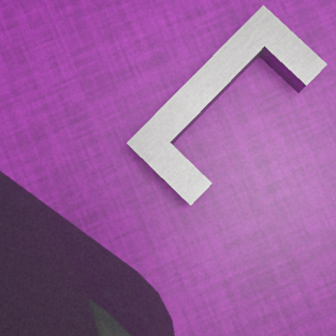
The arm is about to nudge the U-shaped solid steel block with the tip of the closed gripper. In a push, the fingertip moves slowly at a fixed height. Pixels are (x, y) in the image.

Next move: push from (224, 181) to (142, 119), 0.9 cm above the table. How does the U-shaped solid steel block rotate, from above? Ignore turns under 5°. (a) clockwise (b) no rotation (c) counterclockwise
a
